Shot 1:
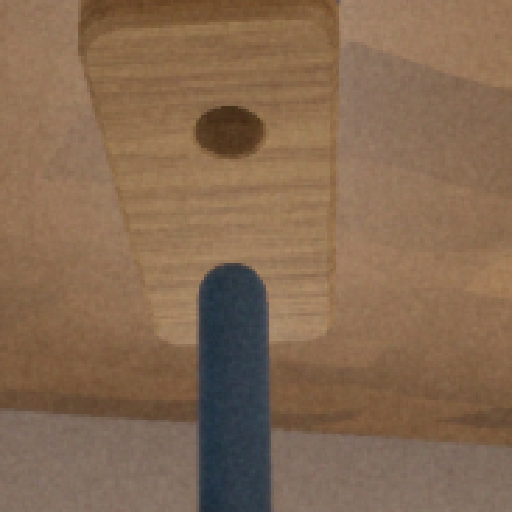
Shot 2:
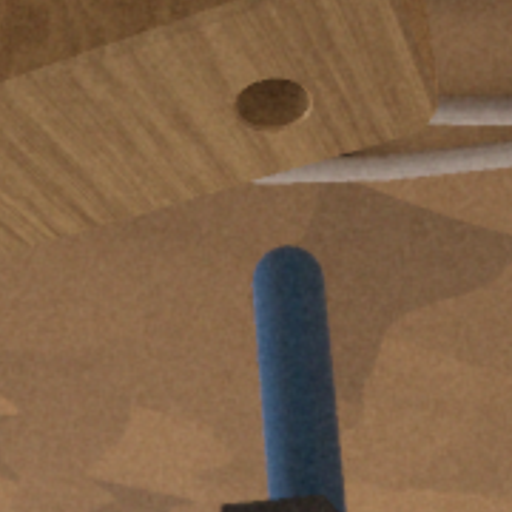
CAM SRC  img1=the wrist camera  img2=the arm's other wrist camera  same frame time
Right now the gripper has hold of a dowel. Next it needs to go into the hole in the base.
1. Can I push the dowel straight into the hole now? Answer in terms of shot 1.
Yes. It's lined up and straight, so push it straight in.
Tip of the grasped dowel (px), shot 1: (231, 269)
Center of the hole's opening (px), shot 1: (229, 134)
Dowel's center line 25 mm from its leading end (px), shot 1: (234, 456)
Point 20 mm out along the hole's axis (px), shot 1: (230, 268)
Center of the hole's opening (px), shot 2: (273, 106)
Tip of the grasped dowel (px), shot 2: (285, 251)
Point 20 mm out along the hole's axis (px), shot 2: (285, 249)
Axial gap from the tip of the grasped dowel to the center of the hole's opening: 20.1 mm
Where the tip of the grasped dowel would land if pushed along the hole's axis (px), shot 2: (273, 107)
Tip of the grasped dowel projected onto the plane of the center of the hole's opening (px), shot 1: (230, 134)
